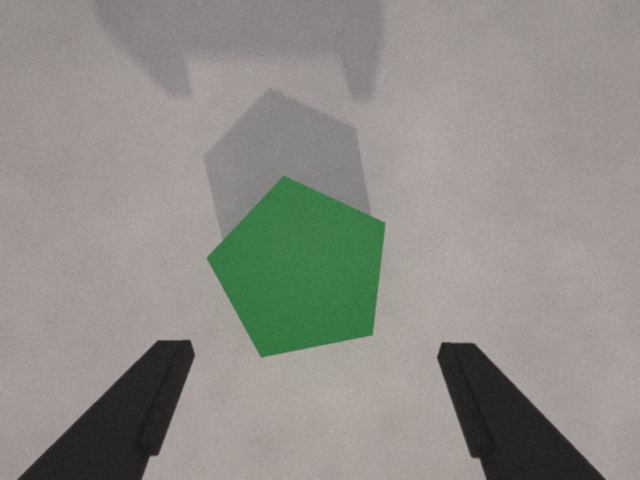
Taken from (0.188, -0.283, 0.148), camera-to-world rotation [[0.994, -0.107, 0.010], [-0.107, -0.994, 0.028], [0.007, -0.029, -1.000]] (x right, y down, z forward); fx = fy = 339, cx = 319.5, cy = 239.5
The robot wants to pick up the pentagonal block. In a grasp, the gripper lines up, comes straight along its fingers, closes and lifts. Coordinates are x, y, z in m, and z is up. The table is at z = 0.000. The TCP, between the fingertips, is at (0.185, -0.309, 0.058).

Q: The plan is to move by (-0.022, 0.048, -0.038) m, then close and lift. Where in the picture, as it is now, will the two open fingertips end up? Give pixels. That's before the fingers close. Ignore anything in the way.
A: (159, 197) and (329, 199)

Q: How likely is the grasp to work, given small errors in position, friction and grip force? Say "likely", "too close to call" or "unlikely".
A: unlikely
